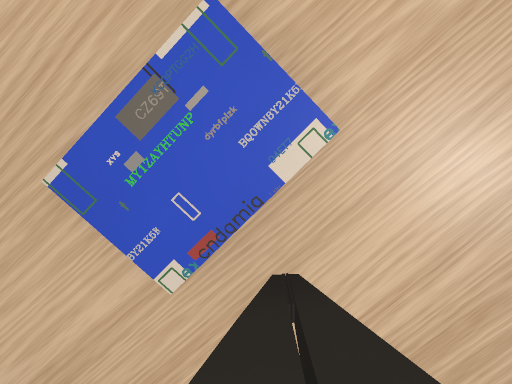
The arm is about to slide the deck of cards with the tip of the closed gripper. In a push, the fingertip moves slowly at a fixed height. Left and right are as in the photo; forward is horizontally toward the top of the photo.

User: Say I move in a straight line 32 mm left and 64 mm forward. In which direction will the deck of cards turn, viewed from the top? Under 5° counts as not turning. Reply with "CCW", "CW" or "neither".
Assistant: CCW

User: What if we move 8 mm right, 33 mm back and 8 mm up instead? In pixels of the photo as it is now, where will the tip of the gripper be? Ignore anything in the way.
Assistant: [307, 369]

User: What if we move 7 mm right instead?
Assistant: [302, 280]
